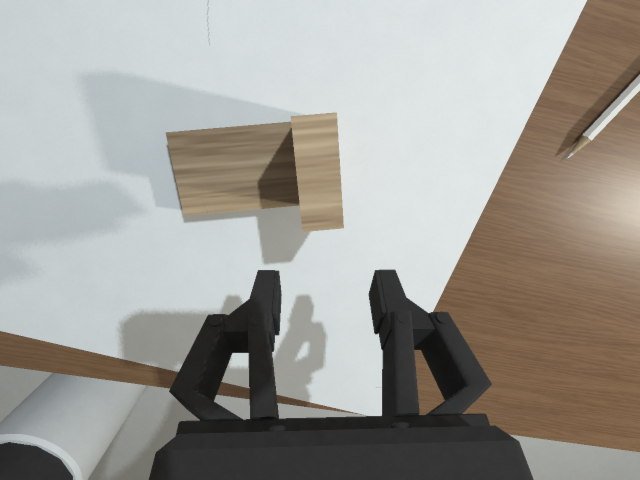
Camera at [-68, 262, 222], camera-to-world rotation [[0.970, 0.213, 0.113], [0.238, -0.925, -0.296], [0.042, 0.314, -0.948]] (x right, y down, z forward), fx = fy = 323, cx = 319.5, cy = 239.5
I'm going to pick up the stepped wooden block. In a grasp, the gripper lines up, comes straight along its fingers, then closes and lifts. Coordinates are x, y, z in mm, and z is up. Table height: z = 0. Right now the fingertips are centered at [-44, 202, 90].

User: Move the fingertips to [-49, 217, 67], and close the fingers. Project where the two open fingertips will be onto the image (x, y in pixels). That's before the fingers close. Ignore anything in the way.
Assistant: [281, 234] and [363, 234]

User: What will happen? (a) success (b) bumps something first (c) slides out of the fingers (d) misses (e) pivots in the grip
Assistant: a

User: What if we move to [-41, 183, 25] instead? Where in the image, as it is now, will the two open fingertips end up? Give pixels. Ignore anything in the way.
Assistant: [286, 266] and [348, 266]

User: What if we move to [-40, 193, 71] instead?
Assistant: [288, 284] and [367, 284]

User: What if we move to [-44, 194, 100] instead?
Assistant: [275, 309] and [370, 308]

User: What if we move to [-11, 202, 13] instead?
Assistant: [336, 243] and [395, 243]
